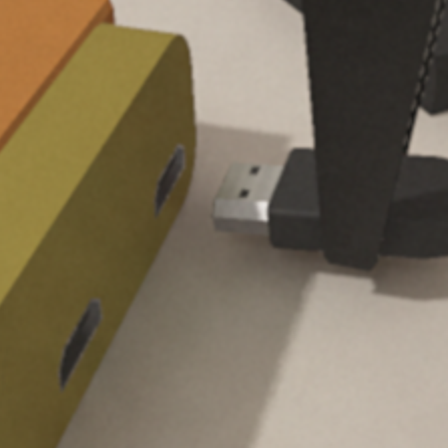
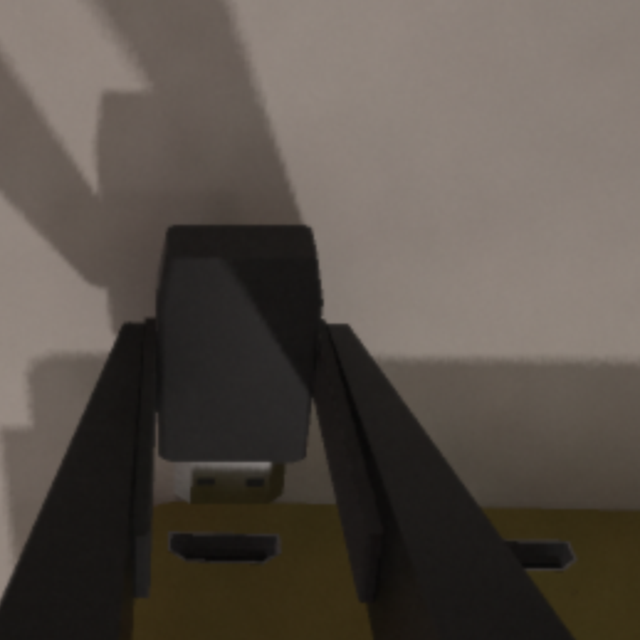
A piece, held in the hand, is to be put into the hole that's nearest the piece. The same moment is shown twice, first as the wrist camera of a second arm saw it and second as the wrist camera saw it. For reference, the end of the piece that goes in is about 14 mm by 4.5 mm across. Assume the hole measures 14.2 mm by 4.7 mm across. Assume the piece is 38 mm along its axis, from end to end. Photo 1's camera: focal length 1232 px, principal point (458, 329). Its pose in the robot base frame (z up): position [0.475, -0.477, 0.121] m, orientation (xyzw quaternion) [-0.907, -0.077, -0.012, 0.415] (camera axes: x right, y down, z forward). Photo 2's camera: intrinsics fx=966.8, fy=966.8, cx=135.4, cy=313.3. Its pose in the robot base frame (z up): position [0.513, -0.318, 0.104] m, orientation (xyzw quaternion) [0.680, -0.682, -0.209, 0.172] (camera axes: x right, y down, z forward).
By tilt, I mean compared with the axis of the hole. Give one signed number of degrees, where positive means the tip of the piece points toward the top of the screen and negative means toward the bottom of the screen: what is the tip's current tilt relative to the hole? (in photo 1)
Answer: -4.3
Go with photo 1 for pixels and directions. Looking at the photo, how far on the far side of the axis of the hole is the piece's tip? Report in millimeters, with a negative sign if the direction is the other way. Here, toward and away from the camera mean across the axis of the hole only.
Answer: 0.5
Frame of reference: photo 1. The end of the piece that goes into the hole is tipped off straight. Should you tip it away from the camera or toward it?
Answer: toward
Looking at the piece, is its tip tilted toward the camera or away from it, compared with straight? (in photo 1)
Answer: away
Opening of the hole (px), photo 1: (169, 176)
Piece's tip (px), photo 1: (224, 192)
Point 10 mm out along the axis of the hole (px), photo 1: (232, 186)
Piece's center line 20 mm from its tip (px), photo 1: (351, 201)
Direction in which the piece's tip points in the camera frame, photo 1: [-0.99, -0.08, 0.10]
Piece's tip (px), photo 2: (228, 492)
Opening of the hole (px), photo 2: (224, 548)
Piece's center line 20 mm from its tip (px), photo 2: (233, 374)
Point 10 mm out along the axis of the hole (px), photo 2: (226, 491)
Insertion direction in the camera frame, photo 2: [0.02, 0.86, 0.52]
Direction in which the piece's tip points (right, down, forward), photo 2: [0.02, 0.80, 0.59]
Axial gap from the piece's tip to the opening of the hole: 8.7 mm
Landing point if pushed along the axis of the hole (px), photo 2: (226, 541)
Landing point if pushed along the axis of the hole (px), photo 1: (169, 184)
